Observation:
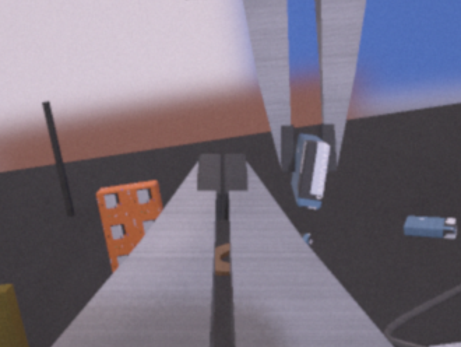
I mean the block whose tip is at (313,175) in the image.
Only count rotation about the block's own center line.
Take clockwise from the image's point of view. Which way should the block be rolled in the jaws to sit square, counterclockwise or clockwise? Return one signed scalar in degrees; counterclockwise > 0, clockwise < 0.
+10
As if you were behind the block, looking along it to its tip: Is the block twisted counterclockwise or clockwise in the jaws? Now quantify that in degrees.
10 degrees counterclockwise
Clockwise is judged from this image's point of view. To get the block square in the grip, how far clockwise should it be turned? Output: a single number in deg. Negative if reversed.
-10
